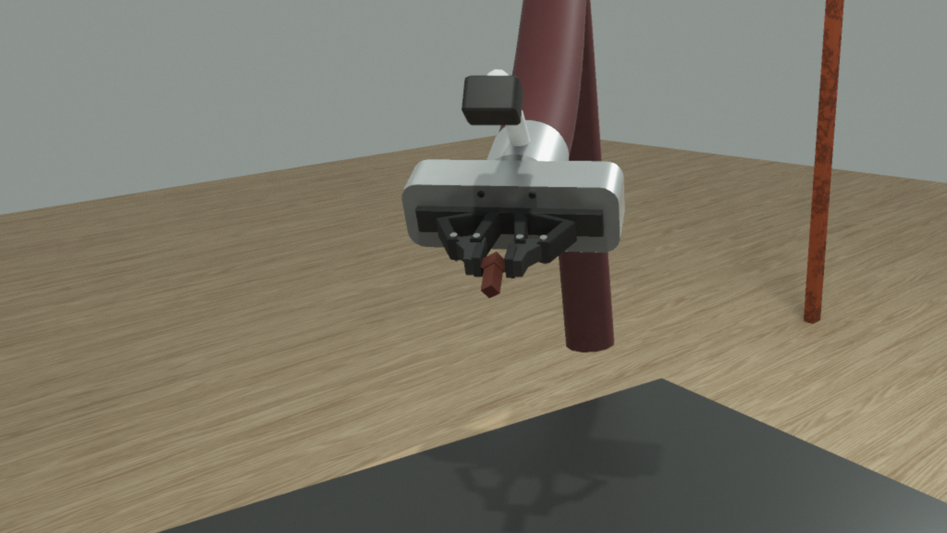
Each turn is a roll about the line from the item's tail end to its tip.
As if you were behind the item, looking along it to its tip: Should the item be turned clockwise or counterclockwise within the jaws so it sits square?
counterclockwise
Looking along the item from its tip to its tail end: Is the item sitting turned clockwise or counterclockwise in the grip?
counterclockwise
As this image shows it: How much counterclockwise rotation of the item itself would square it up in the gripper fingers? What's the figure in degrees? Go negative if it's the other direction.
-31
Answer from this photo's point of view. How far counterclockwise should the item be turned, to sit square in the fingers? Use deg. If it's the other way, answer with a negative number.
-31
